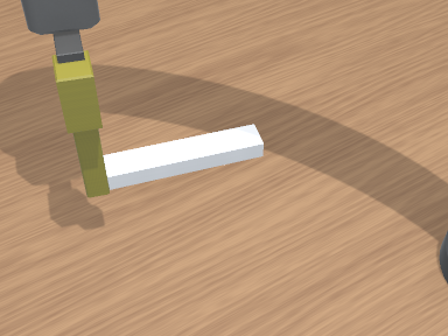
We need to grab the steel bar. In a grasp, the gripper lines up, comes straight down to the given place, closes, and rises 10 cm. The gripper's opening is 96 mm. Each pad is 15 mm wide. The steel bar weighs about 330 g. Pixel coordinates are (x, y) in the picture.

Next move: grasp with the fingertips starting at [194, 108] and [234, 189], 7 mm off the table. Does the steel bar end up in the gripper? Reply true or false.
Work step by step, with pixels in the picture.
Way in: clear.
The fingers overlap it by 8 mm from their tips.
Width at the pads: 23 mm
Once gripped, the pads press on it head-on.
Weight: about 330 g
Center of mass: [184, 155], 25 mm horizontally from the middle of where it's gripped
The pads can hold that.
Answer: true
